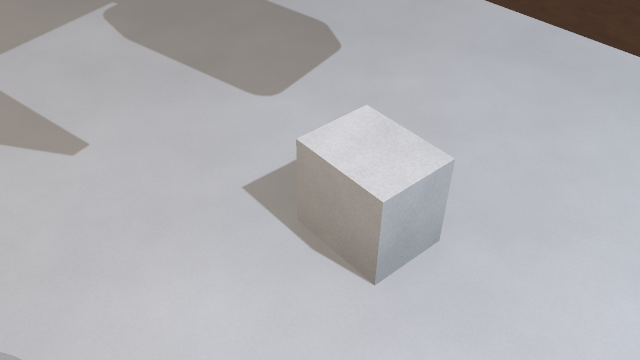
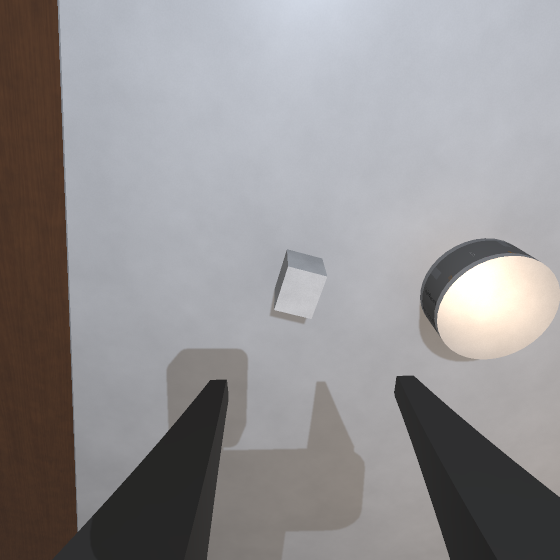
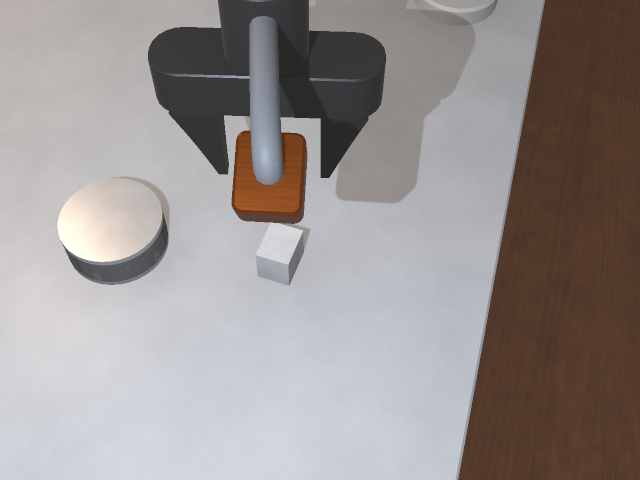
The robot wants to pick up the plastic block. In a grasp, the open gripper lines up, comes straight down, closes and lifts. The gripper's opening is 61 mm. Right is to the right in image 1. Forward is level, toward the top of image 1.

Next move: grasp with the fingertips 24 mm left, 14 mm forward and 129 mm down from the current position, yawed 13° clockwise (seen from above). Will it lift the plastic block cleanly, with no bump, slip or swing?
Yes
